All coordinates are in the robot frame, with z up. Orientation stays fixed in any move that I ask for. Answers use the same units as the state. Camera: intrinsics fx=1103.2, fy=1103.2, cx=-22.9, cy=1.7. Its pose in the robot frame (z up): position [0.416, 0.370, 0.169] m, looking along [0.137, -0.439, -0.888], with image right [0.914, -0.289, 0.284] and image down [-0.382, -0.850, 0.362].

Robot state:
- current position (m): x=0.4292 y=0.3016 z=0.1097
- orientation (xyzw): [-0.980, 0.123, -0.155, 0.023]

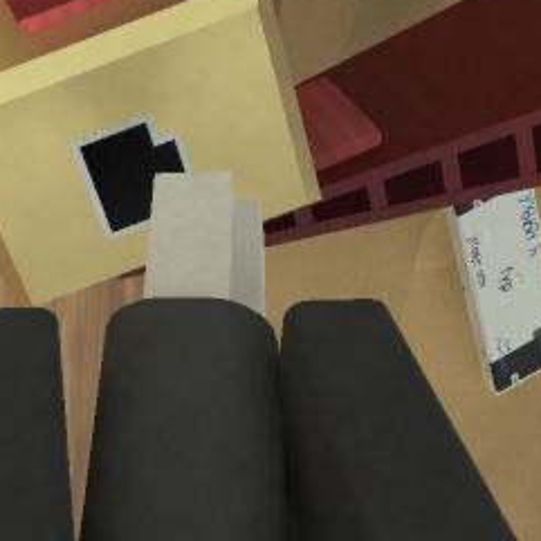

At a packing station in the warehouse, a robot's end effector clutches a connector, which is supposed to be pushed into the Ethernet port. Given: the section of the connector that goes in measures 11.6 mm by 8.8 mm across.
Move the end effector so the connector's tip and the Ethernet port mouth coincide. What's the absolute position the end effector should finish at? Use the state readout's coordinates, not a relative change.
x=0.4272 y=0.2987 z=0.0964
